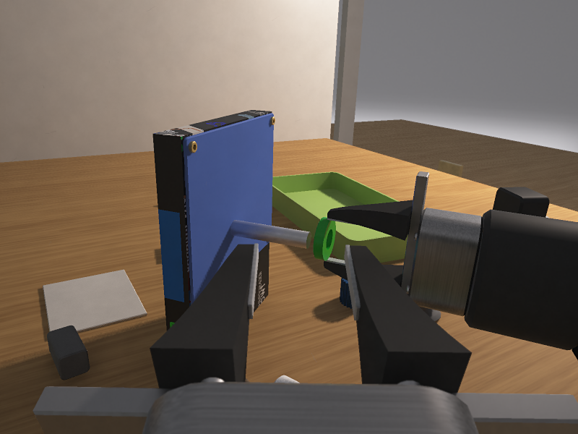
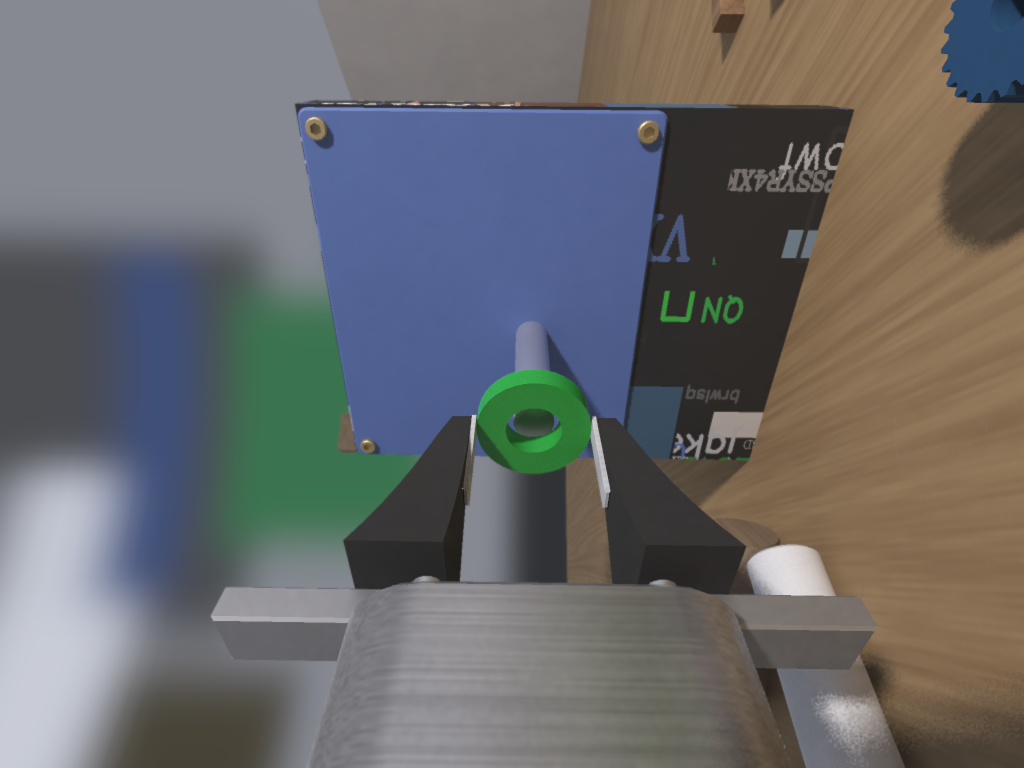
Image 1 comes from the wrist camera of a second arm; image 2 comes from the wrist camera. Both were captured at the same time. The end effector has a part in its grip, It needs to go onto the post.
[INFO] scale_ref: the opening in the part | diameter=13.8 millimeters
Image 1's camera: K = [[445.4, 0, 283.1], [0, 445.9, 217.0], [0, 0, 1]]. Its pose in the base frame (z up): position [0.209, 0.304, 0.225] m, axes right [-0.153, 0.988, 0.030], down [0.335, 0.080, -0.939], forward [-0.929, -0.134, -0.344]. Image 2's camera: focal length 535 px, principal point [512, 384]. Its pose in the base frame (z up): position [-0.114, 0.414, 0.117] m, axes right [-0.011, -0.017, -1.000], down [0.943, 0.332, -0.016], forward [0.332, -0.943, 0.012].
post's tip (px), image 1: [308, 240]
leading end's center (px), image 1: [320, 237]
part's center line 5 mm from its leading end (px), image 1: [327, 239]
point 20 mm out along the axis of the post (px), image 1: [338, 245]
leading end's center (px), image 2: [533, 415]
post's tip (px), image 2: [533, 422]
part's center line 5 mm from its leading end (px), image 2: [533, 427]
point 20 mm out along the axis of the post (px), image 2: [535, 470]
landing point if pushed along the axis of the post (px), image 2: [532, 402]
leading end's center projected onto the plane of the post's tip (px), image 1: [311, 236]

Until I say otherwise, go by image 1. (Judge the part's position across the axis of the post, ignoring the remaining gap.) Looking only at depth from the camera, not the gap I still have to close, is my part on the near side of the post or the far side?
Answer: It's on the far side.

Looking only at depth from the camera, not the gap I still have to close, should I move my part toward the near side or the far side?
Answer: Toward the near side.

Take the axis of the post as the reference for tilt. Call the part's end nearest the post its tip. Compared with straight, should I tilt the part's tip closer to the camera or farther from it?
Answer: Closer to the camera.

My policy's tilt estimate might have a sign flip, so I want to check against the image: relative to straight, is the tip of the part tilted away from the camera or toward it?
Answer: The tip is tilted away from the camera.

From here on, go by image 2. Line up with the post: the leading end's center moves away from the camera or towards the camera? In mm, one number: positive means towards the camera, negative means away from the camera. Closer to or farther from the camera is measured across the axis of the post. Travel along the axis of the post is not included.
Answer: -6

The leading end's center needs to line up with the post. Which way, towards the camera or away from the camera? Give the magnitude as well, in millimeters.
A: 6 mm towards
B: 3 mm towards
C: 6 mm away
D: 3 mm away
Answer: C
